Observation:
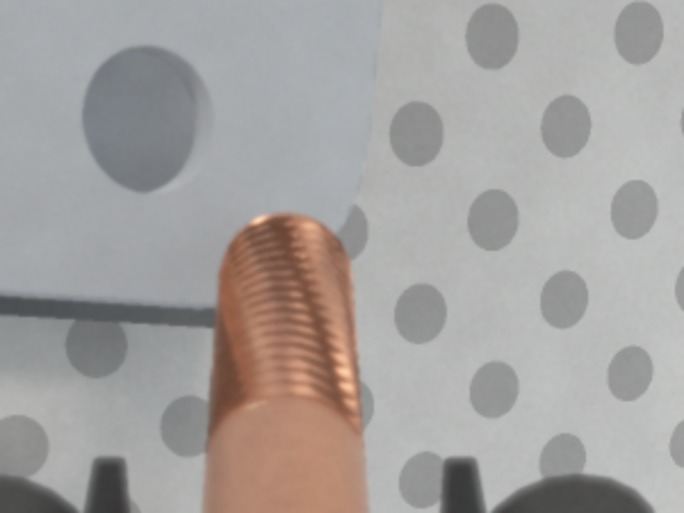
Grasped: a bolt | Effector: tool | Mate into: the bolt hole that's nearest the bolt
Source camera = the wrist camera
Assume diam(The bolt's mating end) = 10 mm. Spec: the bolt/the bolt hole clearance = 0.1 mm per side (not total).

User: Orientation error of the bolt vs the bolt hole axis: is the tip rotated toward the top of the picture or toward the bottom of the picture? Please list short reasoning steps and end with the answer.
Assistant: Tip at (285, 273)
30 mm back along its center line: (285, 494)
If it were straight, that would be at (489, 295)
The difference has a component of 196.7 px toward the bottom of the picture
At about 17.53 px/mm, that's 196.7 / 17.53 = 11.2 mm
Its back end leans asin(11.2 / 30) = 22° that way, so its tip points toward the top of the picture
So: Up
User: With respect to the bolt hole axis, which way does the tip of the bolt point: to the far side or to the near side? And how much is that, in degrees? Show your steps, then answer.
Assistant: Tip at (285, 273)
30 mm back along its center line: (285, 494)
If it were straight, that would be at (489, 295)
The difference has a component of 168.2 px to the near side
At about 15.55 px/mm, that's 168.2 / 15.55 = 10.8 mm
Its back end leans asin(10.8 / 30) = 21° that way, so its tip points to the far side
So: 21° to the far side
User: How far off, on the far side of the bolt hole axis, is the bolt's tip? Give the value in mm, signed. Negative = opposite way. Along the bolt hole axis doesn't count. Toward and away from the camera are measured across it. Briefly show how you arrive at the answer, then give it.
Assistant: Tip at (285, 273), bolt hole at (149, 120)
Gap along the axis ≈ 6.6 mm
Pushed straight in, it lands at (252, 269)
Its miss has a component of 99.3 px to the far side
Scale that way ≈ 12.41 px/mm
Offset = 99.3 / 12.41 = 8.0 mm
So: 8.0
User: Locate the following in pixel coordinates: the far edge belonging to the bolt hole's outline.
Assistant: (214, 121)
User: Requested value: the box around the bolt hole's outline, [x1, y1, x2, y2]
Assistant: [82, 45, 214, 193]
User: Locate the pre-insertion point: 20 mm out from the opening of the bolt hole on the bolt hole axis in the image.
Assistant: (248, 105)
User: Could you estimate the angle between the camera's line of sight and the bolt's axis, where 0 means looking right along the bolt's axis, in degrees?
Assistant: 25
